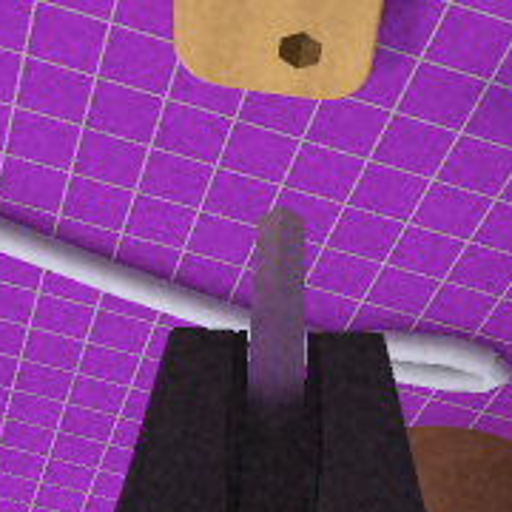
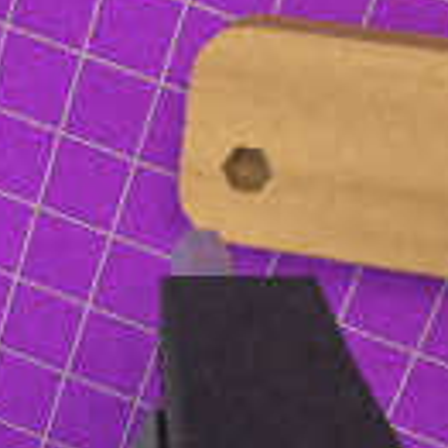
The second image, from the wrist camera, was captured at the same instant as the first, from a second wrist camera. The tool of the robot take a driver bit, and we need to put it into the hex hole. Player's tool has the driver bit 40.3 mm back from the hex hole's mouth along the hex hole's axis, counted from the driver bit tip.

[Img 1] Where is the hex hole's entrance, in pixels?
(300, 50)

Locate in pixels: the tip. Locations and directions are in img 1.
(280, 227)

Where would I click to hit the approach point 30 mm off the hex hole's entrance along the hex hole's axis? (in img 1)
(280, 176)

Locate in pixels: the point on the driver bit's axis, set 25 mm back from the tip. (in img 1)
(277, 336)

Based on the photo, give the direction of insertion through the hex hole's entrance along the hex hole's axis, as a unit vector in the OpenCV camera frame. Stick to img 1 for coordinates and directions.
[0.08, -0.69, 0.72]

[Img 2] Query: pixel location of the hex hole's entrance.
(247, 169)

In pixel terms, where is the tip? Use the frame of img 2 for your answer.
(199, 252)

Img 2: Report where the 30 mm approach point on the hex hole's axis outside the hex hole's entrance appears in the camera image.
(212, 221)

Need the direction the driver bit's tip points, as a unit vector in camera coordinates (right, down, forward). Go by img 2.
[0.00, -0.44, 0.90]

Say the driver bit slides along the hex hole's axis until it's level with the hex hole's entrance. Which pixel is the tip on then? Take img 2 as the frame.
(248, 177)

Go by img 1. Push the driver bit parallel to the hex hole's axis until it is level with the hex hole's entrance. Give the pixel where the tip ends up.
(307, 50)

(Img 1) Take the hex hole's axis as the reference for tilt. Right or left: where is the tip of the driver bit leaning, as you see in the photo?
left

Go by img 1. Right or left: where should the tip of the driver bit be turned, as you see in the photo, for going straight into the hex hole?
right

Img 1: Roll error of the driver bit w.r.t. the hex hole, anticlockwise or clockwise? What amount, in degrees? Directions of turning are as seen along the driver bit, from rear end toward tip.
4° anticlockwise

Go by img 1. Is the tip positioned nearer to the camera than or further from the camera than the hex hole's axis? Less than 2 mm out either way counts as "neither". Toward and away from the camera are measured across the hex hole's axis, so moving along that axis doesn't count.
neither

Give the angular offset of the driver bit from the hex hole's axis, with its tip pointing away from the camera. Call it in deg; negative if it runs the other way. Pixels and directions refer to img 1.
15

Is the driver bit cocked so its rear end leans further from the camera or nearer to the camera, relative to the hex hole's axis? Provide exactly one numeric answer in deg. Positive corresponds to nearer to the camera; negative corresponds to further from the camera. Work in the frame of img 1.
15

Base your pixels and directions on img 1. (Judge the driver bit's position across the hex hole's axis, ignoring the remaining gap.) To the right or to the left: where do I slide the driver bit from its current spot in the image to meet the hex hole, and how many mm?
To the left, 1 mm

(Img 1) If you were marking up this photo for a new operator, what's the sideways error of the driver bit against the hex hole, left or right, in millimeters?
Right, 1 mm

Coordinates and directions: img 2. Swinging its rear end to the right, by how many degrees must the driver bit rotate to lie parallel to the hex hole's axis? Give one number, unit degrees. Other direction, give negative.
-15

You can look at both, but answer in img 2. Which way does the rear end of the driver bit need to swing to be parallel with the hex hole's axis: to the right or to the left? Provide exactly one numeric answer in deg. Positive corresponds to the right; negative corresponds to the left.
-15

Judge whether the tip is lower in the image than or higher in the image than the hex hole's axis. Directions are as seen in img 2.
Lower

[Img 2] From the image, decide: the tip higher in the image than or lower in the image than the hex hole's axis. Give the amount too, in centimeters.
0.1 cm lower
